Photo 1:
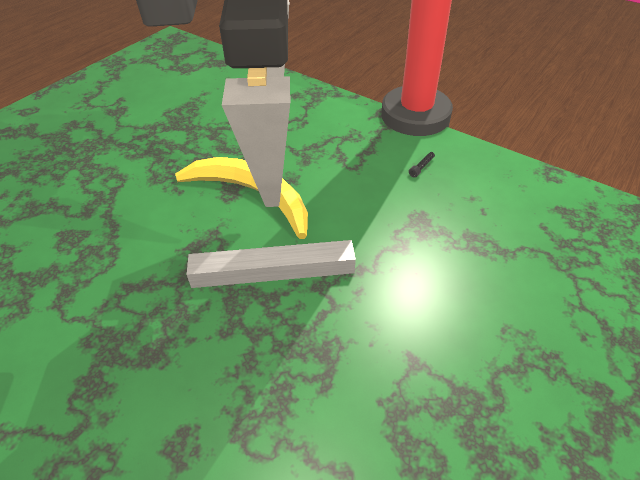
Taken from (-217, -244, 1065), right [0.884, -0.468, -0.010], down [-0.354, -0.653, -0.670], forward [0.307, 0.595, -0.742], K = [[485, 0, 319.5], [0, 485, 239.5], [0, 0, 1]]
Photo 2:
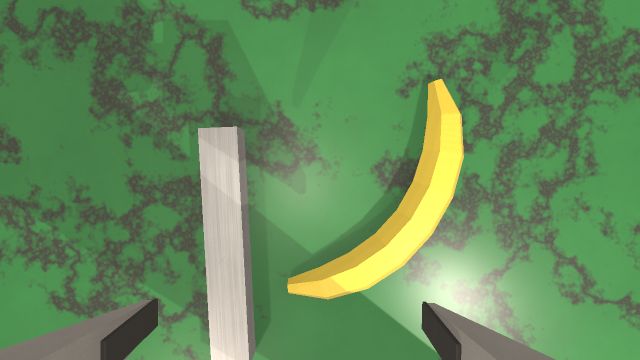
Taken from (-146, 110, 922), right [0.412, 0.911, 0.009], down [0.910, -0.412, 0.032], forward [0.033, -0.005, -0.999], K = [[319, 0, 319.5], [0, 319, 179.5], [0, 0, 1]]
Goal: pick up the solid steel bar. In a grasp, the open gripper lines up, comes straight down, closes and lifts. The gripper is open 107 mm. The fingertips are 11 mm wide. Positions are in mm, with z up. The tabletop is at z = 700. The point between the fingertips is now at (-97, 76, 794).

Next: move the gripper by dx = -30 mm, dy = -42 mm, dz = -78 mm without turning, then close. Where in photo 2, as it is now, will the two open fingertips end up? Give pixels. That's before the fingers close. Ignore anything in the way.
(139, 243) and (305, 246)

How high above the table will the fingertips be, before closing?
16 mm

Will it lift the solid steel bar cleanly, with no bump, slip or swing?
Yes

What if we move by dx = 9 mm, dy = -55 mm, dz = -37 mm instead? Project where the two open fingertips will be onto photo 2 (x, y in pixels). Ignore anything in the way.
(104, 339) and (310, 341)

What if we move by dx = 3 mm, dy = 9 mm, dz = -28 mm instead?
(206, 285) and (422, 287)
